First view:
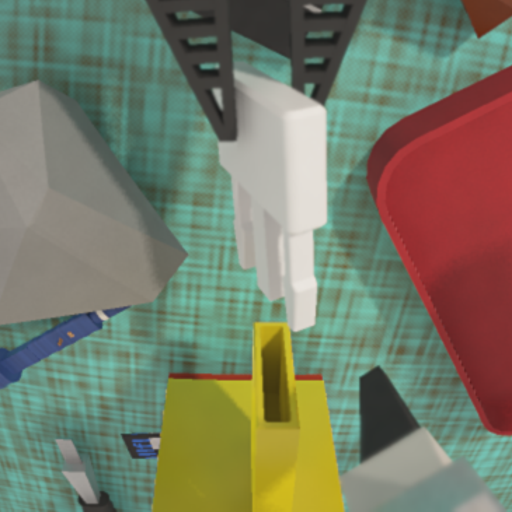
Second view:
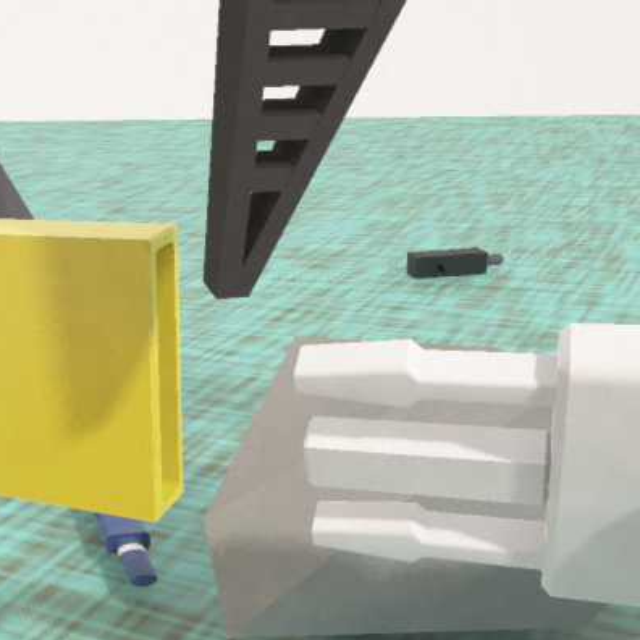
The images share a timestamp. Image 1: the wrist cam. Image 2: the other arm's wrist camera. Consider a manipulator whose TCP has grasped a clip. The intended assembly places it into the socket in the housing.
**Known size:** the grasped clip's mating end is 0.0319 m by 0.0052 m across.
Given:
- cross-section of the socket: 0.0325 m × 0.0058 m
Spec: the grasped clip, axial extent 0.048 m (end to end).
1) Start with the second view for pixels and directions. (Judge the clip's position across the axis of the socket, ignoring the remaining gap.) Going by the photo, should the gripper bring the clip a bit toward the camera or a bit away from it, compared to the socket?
A bit toward the camera, 3.1 mm.
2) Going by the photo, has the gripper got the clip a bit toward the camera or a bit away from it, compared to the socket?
A bit away from the camera, 3.1 mm.
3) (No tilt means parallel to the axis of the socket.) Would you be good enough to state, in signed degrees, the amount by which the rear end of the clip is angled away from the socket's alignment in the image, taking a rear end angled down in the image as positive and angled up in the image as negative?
-3.1°
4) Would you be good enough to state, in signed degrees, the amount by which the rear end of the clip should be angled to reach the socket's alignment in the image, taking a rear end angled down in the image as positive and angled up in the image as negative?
+3.1°
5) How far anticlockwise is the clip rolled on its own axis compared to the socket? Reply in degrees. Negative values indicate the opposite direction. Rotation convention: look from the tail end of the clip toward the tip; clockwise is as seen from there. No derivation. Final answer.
23.7
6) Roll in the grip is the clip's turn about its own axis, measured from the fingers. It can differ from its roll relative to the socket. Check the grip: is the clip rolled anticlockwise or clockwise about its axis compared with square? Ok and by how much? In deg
24.2 deg anticlockwise
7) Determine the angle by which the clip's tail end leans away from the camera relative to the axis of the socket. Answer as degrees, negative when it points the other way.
4.6
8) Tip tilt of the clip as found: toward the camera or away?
As found, the tip is tilted 4.6° toward the camera.
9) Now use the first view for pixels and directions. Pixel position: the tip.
(274, 291)
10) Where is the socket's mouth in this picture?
(274, 370)
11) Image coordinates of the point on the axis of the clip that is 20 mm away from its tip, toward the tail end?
(269, 215)
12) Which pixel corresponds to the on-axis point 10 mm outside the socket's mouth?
(276, 337)
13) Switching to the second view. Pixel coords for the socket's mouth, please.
(168, 375)
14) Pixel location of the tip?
(308, 450)
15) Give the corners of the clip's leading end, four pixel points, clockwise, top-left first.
(301, 343), (320, 515), (313, 547), (293, 374)
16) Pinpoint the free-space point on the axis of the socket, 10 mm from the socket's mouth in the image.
(247, 383)
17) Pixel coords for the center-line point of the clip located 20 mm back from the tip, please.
(496, 464)
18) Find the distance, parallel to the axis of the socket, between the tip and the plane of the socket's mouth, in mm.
17.1 mm
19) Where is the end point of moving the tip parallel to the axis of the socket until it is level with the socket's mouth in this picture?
(170, 432)
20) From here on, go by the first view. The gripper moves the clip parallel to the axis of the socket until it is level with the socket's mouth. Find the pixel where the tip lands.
(271, 348)
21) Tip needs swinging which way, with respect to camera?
Toward the camera.
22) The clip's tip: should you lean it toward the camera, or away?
toward
